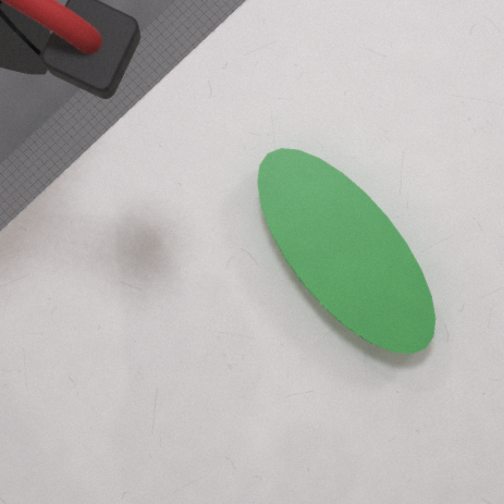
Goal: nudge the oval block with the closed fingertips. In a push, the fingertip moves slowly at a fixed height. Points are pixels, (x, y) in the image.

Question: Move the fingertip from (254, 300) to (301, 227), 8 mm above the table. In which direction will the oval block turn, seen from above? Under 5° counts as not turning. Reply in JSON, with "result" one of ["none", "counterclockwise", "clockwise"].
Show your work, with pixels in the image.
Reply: In the image, it goes mostly up.
The center of mass is at (344, 251).
The push's line passes left of the center of mass.
Pushing up, left of the center of mass, turns it clockwise.
Answer: {"result": "clockwise"}
